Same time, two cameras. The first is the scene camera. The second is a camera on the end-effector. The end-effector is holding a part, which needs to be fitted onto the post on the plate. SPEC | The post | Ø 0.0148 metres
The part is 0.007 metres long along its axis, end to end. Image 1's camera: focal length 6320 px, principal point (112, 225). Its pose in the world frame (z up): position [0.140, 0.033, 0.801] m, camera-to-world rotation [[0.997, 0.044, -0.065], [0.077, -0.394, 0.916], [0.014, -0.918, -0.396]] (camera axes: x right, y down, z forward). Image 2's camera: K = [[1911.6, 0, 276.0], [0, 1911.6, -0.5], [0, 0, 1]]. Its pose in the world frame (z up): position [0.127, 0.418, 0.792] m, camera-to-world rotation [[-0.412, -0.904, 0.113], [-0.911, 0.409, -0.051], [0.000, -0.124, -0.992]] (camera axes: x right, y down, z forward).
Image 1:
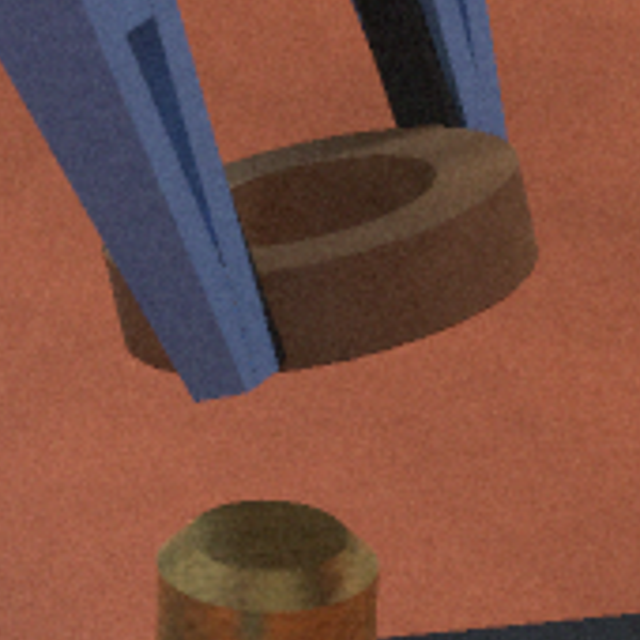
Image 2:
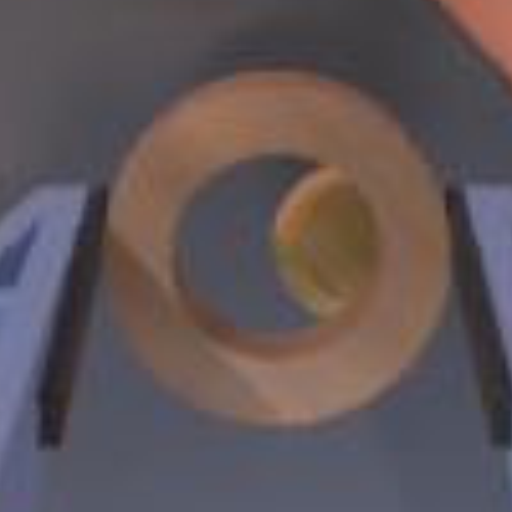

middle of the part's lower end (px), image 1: (332, 298)
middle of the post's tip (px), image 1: (268, 535)
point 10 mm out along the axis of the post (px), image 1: (271, 398)
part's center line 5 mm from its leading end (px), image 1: (315, 228)
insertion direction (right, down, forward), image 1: [-0.01, 0.92, 0.40]
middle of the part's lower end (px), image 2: (275, 234)
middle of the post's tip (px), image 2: (353, 242)
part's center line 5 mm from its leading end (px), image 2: (276, 250)
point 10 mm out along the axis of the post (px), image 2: (358, 242)
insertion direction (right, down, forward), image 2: [0.00, 0.12, 0.99]
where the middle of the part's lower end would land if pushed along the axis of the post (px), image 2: (275, 235)
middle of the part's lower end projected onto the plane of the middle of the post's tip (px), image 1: (325, 496)

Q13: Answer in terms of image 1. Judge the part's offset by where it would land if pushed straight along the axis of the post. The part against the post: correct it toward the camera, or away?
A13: toward the camera

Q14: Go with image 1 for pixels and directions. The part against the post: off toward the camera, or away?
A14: away

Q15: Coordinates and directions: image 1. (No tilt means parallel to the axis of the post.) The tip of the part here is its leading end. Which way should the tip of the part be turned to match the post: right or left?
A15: Left

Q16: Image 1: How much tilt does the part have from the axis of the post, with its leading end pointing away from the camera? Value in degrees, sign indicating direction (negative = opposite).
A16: -6

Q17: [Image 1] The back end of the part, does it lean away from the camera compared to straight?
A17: Yes

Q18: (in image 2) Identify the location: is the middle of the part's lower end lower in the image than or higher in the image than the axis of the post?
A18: higher

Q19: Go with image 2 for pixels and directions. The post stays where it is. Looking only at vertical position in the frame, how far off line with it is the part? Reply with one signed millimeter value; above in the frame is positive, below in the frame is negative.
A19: +1 mm
